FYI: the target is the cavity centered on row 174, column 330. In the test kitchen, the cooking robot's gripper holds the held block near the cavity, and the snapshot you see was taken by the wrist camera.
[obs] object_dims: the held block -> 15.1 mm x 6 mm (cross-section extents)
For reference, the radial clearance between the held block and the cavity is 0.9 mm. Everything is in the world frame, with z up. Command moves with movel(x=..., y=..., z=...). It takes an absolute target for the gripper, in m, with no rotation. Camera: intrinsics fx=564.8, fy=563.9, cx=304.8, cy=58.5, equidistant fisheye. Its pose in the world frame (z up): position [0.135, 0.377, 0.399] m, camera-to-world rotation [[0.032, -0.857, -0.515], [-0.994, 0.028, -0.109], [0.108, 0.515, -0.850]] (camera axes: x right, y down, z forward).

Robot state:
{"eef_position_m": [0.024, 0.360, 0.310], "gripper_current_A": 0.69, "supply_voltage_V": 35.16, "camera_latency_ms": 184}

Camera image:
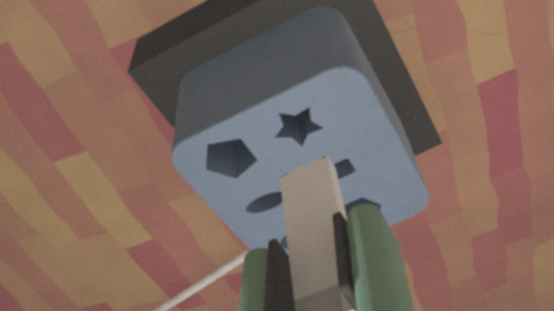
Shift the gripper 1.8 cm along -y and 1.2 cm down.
movel(x=0.024, y=0.342, z=0.298)
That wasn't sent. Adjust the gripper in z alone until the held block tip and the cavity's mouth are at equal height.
movel(x=0.024, y=0.360, z=0.283)
